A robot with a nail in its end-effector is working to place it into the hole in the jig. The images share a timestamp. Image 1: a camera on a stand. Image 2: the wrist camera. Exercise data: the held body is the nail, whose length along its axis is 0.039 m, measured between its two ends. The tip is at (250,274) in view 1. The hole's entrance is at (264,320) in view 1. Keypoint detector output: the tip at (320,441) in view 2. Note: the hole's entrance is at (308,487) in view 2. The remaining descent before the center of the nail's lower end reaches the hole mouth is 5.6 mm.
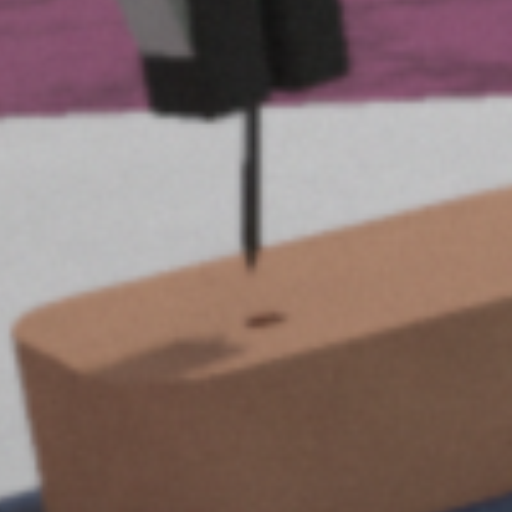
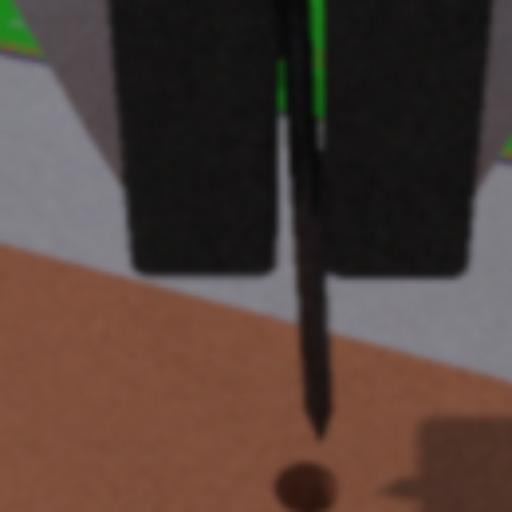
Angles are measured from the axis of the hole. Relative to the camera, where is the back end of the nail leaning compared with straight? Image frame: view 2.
Away from the camera
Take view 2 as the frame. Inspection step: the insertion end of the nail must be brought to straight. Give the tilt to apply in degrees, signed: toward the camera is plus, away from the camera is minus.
-10°
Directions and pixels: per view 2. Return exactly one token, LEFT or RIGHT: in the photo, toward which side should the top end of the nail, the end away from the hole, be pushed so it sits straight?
RIGHT
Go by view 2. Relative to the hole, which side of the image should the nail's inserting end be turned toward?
Left
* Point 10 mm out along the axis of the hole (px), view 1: (249,232)
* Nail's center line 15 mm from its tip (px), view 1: (251,142)
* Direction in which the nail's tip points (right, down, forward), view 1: [-0.07, 0.86, 0.51]
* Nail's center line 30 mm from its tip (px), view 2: (299,88)
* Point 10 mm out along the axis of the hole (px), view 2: (308,403)
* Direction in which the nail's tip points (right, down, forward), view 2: [0.06, 0.71, 0.71]
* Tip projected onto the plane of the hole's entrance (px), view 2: (320,487)
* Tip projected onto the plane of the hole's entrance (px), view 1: (258,322)
